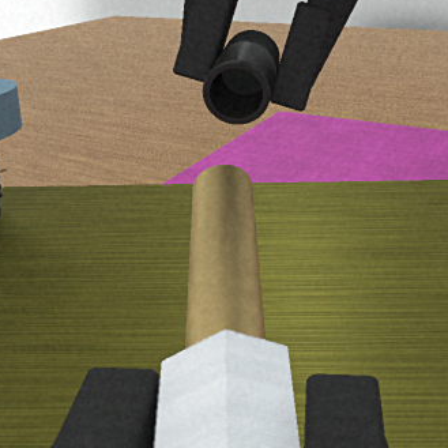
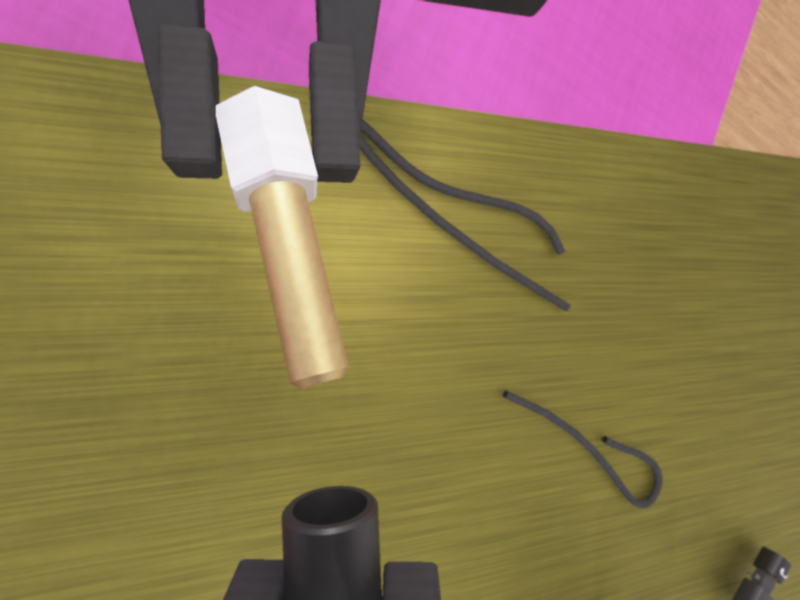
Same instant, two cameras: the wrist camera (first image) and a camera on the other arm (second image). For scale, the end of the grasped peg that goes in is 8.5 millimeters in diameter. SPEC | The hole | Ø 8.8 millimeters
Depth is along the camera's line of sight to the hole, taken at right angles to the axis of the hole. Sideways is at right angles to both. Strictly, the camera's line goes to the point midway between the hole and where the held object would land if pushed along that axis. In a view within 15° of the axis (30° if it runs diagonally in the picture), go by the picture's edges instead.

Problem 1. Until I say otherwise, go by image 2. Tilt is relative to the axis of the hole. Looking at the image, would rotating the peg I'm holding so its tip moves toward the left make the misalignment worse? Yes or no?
No

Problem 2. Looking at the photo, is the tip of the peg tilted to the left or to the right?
To the right.

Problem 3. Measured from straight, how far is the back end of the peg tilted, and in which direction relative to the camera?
12°, away from the camera

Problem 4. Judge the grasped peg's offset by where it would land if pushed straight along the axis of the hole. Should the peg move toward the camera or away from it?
toward

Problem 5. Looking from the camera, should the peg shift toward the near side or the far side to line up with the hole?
Near side
